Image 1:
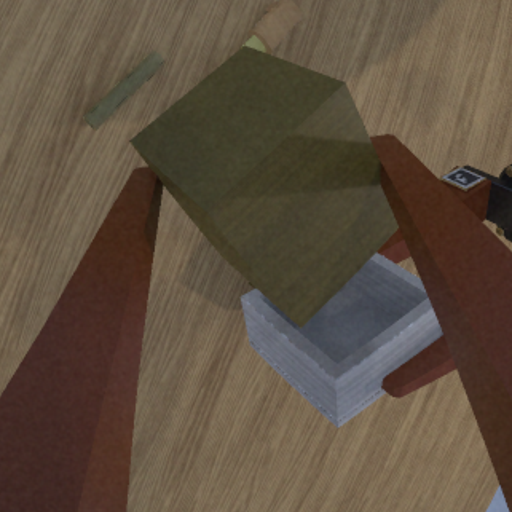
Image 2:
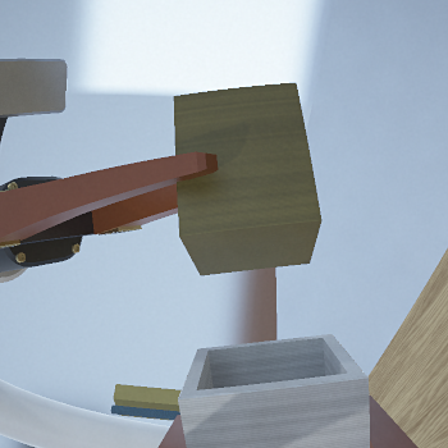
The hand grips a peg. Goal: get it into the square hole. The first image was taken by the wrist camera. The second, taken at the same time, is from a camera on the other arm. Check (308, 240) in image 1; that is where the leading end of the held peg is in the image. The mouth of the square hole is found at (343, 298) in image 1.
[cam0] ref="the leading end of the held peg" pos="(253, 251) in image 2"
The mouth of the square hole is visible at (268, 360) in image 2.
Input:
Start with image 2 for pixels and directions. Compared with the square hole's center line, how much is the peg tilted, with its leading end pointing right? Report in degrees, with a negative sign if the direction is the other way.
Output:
0
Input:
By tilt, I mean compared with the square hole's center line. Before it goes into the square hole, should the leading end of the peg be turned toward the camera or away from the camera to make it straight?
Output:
away
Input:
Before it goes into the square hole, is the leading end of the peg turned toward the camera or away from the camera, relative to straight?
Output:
toward
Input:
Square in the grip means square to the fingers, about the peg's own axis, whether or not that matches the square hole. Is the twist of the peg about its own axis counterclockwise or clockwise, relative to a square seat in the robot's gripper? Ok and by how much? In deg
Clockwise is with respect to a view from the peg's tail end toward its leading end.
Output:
Counterclockwise, 33°
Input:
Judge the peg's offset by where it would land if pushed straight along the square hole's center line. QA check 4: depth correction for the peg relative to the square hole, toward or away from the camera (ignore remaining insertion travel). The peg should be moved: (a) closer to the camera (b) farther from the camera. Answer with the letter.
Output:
a
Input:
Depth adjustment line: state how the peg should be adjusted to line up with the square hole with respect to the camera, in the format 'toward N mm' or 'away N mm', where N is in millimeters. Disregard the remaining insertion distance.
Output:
toward 12.2 mm
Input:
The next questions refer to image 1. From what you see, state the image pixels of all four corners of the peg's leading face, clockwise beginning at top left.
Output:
(220, 255), (313, 168), (405, 220), (301, 328)
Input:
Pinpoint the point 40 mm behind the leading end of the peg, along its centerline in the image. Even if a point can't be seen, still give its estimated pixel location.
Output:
(245, 142)
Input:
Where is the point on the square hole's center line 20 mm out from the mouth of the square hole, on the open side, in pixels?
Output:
(341, 250)
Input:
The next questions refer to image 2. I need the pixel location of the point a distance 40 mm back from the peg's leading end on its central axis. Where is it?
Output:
(240, 142)
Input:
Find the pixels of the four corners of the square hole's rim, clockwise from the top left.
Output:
(208, 350), (322, 337), (348, 373), (196, 390)
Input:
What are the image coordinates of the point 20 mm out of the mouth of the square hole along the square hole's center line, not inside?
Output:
(261, 293)
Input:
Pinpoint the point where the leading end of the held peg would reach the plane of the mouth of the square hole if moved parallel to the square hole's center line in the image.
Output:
(263, 350)
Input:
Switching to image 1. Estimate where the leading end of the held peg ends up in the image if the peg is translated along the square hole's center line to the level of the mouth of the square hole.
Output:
(315, 318)
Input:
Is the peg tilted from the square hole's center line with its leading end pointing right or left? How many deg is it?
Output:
Right, 17°
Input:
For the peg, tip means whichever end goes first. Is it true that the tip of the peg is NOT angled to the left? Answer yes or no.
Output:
yes
